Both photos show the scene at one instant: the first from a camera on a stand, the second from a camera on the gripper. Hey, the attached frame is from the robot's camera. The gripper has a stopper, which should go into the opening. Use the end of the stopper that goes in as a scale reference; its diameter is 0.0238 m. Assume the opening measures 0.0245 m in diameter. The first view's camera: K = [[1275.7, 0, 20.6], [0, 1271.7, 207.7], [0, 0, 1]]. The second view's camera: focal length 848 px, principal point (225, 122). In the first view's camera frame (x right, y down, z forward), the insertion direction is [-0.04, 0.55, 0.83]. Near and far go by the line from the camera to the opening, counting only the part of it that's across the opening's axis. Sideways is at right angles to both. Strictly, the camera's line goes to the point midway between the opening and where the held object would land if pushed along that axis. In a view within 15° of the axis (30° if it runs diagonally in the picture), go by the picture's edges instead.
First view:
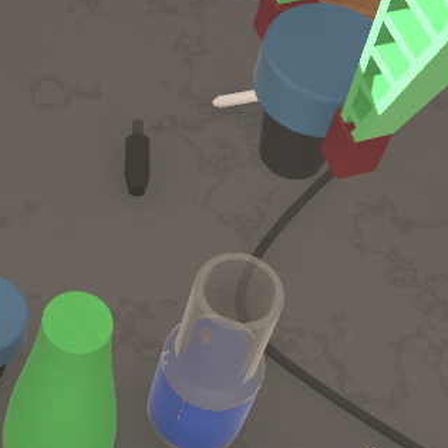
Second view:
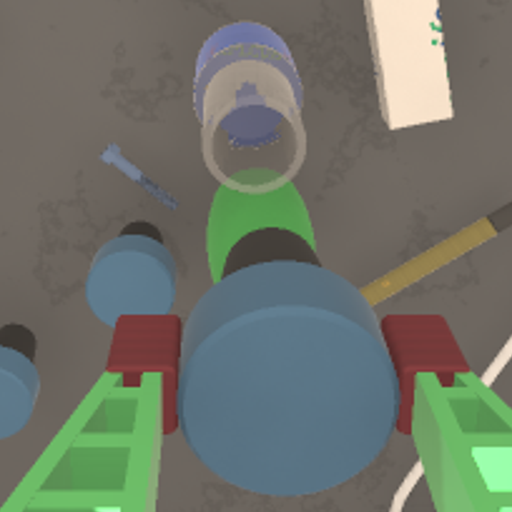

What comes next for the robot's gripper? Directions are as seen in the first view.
It's lined up and straight, so push it straight in.
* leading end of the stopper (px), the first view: (291, 152)
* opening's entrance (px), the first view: (239, 290)
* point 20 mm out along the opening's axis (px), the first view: (251, 259)
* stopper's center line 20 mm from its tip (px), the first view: (308, 108)
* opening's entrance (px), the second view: (254, 145)
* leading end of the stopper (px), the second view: (271, 270)
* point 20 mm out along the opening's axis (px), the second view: (257, 170)
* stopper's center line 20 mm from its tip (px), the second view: (277, 322)
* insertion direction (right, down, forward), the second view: [-0.01, -0.29, 0.96]
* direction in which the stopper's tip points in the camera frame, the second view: [-0.01, -0.29, 0.96]
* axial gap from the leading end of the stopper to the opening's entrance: 77.7 mm
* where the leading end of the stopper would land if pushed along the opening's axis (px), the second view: (254, 145)
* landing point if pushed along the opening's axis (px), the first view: (240, 290)

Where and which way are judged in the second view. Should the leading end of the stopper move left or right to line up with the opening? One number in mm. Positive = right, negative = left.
-0.2
